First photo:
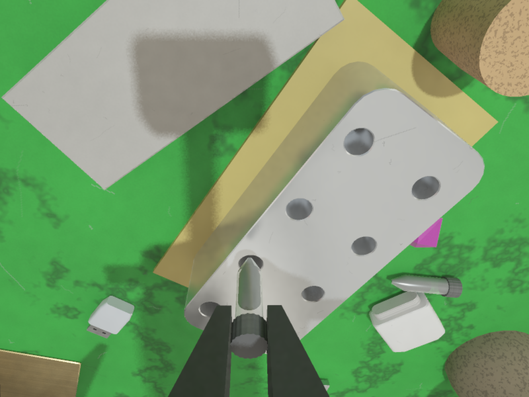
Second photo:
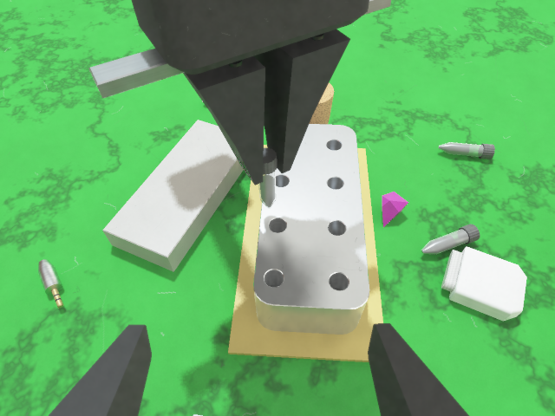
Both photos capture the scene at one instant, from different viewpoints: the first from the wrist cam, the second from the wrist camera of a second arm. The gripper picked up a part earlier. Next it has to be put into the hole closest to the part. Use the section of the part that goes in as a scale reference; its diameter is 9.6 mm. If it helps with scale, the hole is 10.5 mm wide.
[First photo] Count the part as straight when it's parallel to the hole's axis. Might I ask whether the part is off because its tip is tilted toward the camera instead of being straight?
No
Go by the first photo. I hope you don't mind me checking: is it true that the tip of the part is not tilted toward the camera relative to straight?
Yes
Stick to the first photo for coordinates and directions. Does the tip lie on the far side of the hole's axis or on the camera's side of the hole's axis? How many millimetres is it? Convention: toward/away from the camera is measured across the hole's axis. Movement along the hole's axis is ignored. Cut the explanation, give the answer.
9.4 mm to the camera's side
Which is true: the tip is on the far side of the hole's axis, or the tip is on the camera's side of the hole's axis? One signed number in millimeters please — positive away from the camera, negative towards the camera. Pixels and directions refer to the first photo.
-9.4
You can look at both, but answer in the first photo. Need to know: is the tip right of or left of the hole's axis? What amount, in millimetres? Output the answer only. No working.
0.5 mm left
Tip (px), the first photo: (249, 259)
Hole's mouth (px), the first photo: (250, 264)
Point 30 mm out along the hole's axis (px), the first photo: (250, 321)
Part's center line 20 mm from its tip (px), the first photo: (249, 295)
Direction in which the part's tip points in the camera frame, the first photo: [-0.03, -0.51, 0.86]
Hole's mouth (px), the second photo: (277, 225)
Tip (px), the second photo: (269, 207)
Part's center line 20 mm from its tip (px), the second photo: (267, 184)
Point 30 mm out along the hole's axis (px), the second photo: (277, 192)
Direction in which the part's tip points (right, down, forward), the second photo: [0.03, 0.64, 0.77]
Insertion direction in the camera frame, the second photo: [0.01, 0.61, 0.79]
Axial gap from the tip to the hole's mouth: 7.1 mm
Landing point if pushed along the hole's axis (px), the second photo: (269, 214)
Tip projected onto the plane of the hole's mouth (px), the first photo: (249, 248)
